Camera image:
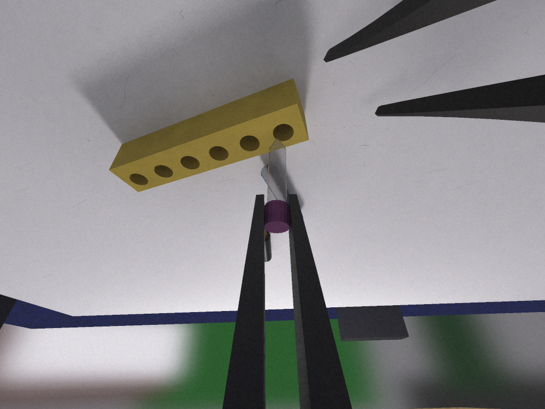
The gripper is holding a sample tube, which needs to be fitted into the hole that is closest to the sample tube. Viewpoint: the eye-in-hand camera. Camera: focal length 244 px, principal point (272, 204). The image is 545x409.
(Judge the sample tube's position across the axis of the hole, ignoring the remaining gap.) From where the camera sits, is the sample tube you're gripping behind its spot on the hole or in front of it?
In front
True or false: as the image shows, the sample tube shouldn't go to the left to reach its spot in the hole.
True
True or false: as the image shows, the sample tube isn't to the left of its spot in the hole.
False
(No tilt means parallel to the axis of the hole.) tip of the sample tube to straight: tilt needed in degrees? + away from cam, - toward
+3°
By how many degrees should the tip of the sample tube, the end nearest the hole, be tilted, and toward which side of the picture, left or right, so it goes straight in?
2° to the left
